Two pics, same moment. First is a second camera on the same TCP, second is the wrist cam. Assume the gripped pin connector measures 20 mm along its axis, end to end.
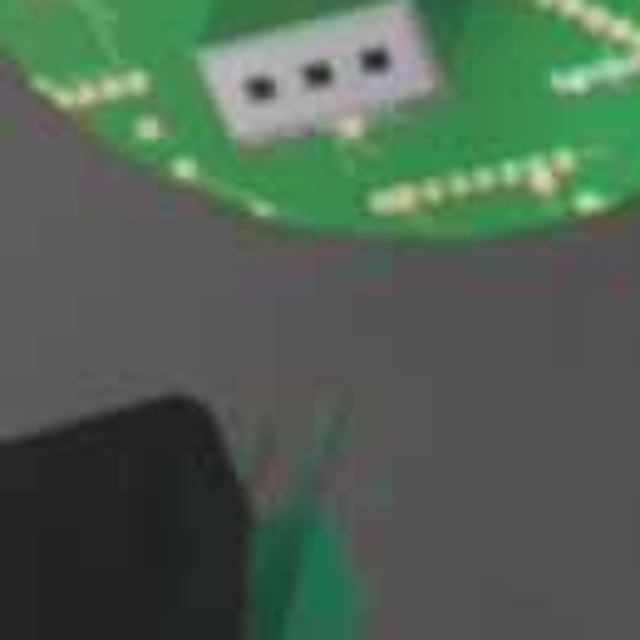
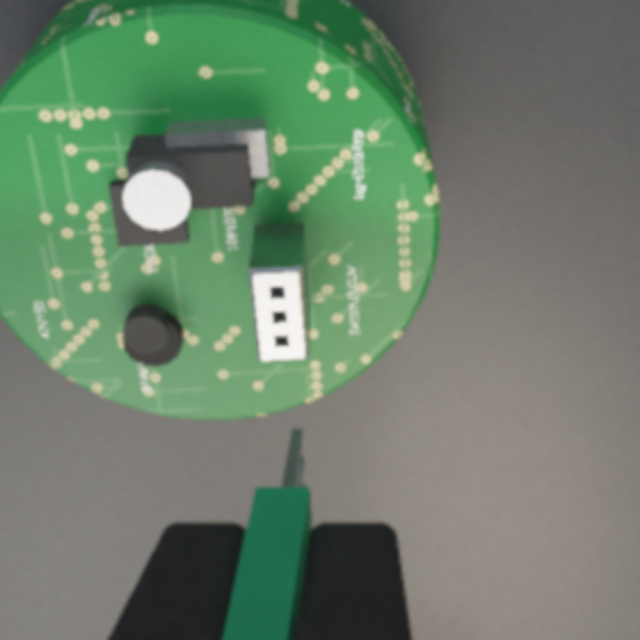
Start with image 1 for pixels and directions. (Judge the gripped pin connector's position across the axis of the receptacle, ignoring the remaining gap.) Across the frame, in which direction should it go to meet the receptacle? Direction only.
left
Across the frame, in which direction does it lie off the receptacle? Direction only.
right
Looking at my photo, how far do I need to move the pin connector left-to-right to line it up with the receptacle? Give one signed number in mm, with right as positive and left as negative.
-1.5 mm
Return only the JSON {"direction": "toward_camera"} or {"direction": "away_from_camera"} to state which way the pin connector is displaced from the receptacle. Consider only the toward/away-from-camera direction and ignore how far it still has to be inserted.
{"direction": "away_from_camera"}
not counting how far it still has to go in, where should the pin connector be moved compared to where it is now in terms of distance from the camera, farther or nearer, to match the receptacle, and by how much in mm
nearer, 1.8 mm
